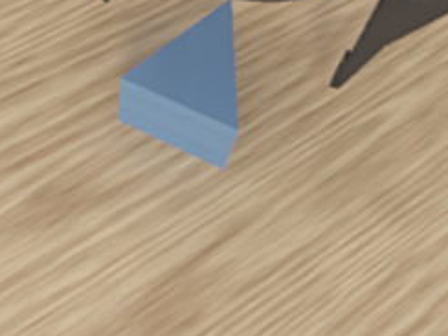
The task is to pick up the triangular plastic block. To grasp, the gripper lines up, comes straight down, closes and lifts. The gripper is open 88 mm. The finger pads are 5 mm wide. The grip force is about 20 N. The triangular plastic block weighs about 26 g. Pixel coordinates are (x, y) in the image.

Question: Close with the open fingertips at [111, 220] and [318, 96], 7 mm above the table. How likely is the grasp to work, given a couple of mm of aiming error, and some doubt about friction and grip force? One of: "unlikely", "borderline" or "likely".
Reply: borderline
